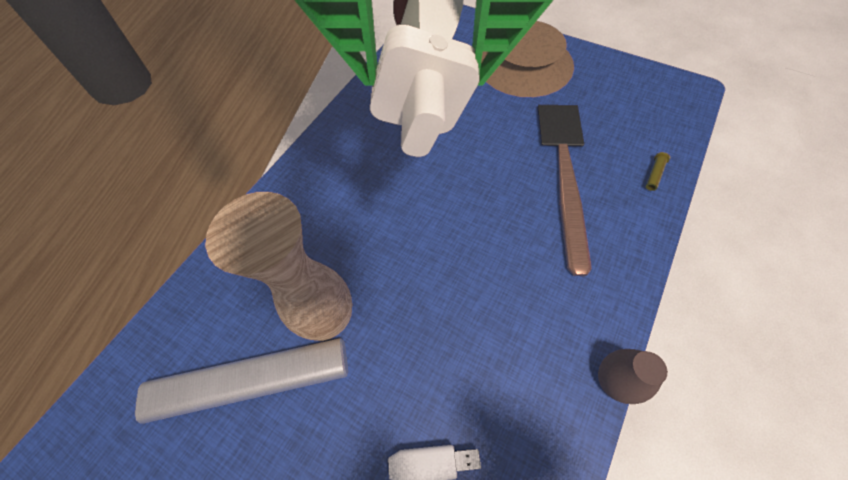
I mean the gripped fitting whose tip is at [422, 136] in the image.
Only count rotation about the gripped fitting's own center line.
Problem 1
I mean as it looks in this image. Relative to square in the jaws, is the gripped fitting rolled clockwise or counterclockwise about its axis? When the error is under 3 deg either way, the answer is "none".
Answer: Clockwise
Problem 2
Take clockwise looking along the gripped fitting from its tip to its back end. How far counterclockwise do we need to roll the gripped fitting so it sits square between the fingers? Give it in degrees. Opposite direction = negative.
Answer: 19
